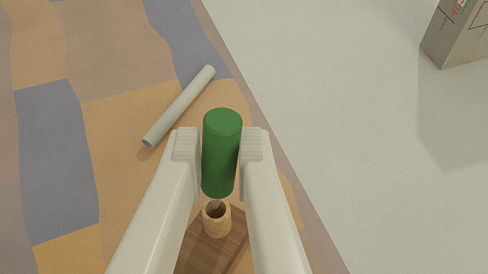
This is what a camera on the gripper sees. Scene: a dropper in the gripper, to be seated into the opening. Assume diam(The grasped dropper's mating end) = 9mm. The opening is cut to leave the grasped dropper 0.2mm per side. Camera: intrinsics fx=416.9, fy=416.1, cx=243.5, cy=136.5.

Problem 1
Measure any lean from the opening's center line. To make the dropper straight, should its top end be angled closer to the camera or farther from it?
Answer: It should be angled closer to the camera.

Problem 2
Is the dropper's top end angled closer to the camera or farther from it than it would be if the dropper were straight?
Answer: It's angled farther from the camera.

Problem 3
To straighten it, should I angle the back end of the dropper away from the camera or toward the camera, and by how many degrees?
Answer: Toward the camera, 6 degrees

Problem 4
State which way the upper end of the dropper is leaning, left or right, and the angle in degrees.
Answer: Right, 7 degrees

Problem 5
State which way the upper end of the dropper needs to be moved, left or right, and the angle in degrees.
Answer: Left, 7 degrees
